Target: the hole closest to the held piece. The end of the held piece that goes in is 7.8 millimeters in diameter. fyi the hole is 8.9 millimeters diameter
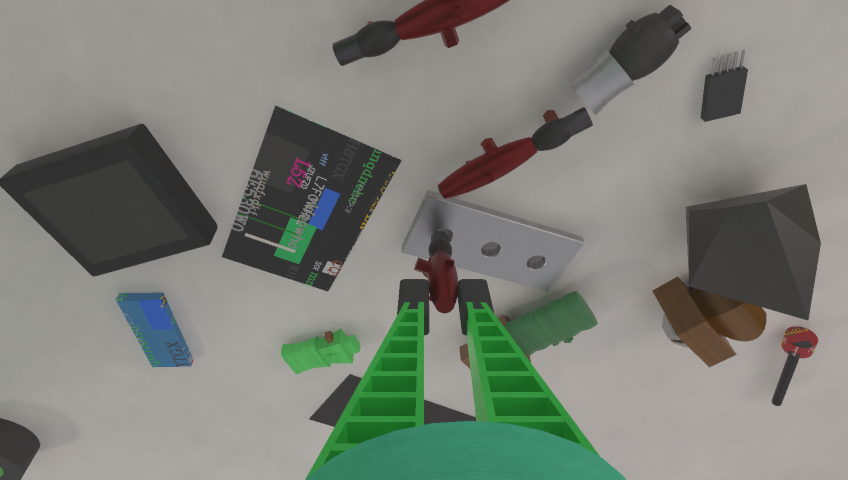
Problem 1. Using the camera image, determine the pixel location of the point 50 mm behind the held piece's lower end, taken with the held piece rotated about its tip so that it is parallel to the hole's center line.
[447, 321]
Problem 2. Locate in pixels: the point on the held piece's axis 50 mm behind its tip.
[443, 288]
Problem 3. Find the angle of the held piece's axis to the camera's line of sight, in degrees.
21 deg
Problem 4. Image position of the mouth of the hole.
[443, 236]
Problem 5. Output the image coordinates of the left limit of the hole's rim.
[433, 237]
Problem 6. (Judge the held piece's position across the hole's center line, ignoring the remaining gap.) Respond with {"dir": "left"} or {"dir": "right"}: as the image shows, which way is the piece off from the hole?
{"dir": "left"}
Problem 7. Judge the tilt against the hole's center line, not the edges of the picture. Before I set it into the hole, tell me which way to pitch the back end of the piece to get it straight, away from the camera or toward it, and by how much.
Away from the camera by 18°
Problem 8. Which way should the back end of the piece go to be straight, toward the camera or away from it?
Away from the camera, by 18°.
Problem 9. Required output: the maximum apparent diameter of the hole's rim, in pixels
19 px
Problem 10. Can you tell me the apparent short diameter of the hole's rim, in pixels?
15 px
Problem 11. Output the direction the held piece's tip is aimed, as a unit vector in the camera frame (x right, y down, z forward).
[0.00, -0.36, 0.93]
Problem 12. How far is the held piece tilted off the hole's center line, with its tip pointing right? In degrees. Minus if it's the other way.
0
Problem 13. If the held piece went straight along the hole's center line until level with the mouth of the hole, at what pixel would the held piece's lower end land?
[439, 236]
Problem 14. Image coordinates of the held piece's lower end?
[439, 238]
